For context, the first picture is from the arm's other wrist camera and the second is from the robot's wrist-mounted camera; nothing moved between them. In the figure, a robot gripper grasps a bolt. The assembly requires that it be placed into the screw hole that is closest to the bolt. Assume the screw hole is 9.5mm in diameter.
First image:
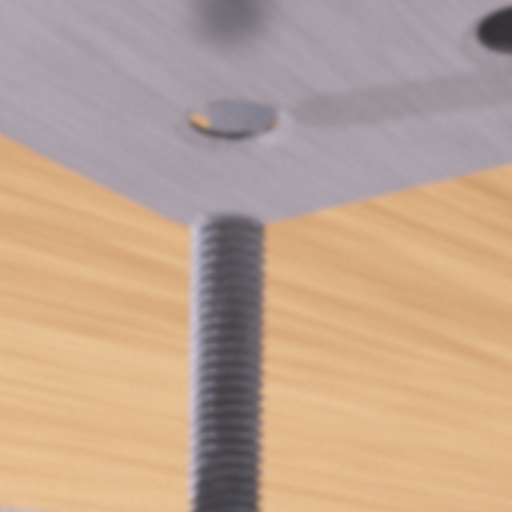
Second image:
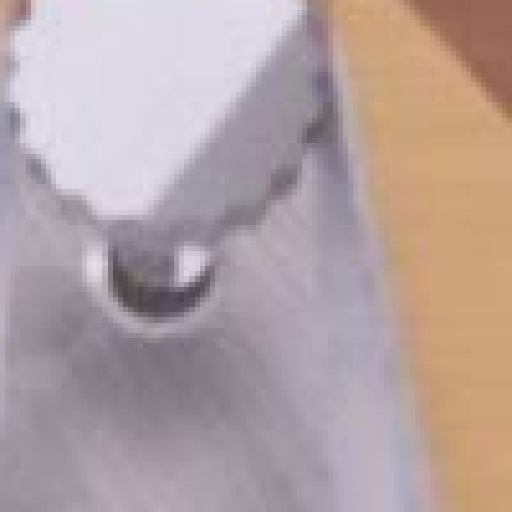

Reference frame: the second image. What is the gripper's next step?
It's lined up and straight, so guide it straight in.
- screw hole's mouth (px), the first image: (233, 127)
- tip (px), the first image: (228, 224)
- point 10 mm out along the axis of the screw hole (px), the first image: (232, 221)
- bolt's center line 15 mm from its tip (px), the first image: (227, 367)
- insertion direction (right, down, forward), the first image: [0.01, -1.00, 0.08]
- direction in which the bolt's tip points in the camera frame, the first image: [0.01, -1.00, 0.08]
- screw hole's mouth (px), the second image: (159, 265)
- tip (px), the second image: (164, 241)
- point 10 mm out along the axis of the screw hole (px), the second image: (159, 238)
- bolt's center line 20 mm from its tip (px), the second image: (164, 179)
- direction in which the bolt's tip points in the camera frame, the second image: [0.02, 0.31, 0.95]
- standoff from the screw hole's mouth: 10.4 mm
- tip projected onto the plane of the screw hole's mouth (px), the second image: (163, 268)
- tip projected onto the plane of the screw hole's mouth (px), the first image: (230, 126)
